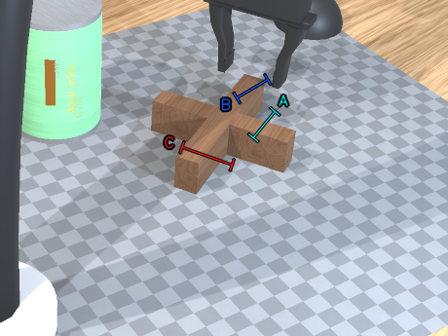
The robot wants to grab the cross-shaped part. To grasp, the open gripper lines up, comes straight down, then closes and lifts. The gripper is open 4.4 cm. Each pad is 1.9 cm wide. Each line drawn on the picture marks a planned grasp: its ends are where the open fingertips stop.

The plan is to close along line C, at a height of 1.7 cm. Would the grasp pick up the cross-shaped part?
Yes.
